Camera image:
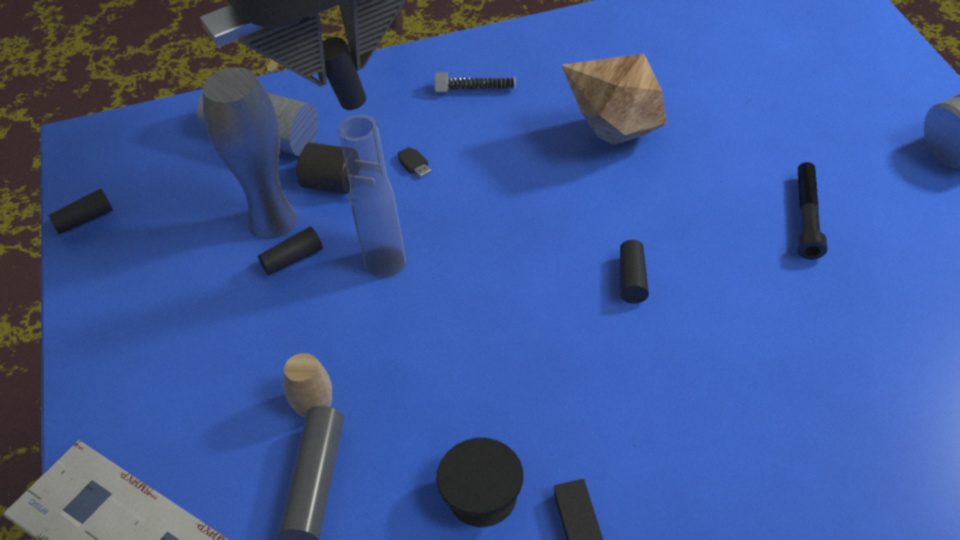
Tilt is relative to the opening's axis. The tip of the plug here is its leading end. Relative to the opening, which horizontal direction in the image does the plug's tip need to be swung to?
Left
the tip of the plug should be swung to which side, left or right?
left
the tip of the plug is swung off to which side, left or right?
right
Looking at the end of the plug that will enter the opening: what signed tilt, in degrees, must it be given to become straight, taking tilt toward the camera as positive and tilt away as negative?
3°
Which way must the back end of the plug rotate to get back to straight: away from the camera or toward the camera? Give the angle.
Away from the camera, 3°
